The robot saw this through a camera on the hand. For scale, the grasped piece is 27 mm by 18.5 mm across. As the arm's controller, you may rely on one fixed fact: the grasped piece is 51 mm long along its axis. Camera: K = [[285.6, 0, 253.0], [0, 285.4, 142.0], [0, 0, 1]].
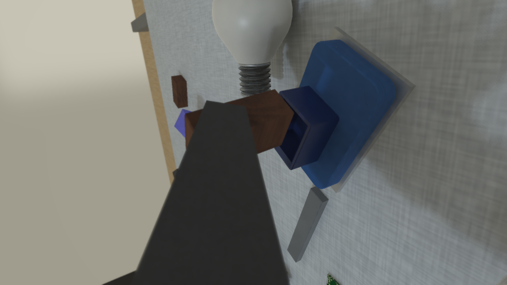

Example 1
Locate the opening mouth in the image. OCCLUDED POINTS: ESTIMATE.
[285, 132]
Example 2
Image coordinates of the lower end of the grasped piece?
[279, 117]
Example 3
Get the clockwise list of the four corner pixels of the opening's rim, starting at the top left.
[281, 98], [305, 126], [289, 163], [269, 136]
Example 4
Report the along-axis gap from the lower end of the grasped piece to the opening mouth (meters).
0.0162
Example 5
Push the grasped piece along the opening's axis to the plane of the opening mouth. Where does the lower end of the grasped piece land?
[302, 112]
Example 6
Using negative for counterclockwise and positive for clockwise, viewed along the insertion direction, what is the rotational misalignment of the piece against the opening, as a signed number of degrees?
+4.3°
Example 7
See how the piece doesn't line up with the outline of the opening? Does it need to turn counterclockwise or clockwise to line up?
counterclockwise
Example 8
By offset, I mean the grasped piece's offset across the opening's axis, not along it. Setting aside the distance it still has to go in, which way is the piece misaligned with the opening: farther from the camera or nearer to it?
Nearer
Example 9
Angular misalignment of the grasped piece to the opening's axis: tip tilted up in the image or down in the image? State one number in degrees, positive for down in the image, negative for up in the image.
-3.6
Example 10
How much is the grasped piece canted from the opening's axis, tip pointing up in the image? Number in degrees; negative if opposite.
3.6
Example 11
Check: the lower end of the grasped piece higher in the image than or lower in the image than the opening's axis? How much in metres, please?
0.0091 m higher
